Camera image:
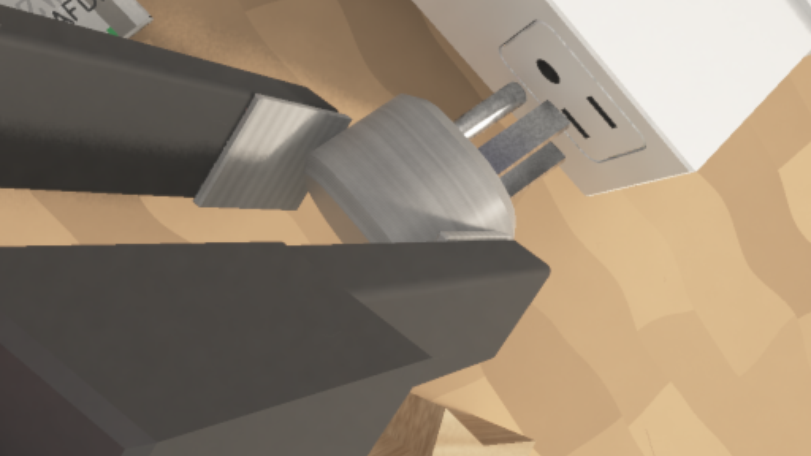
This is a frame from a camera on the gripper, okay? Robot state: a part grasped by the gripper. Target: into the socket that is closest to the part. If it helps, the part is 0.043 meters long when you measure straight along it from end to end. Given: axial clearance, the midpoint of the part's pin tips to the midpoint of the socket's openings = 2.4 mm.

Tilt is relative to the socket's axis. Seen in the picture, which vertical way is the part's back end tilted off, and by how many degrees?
Up, 8°
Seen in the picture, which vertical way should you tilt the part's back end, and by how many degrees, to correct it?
Down, 8°
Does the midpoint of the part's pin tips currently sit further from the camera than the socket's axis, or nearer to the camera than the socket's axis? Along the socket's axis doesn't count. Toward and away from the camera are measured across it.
further
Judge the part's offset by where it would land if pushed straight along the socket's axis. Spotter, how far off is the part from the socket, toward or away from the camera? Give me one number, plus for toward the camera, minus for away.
-10 mm
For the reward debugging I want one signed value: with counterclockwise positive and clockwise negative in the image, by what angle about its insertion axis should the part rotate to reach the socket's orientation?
-27°
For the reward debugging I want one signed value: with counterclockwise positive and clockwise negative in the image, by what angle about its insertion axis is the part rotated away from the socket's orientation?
27°
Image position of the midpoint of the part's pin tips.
[540, 111]
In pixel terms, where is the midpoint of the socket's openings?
[569, 96]
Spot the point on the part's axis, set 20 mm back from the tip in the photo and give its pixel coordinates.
[456, 170]
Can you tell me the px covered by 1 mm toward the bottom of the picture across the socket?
5.6
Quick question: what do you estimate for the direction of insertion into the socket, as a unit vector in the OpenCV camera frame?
[0.65, -0.70, 0.28]
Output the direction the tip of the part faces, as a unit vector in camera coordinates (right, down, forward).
[0.74, -0.59, 0.31]
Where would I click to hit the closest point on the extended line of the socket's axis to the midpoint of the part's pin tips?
[560, 105]
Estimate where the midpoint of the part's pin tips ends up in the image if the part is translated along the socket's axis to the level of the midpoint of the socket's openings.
[548, 103]
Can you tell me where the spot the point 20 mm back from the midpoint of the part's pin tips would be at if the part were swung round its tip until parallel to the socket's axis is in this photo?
[467, 182]
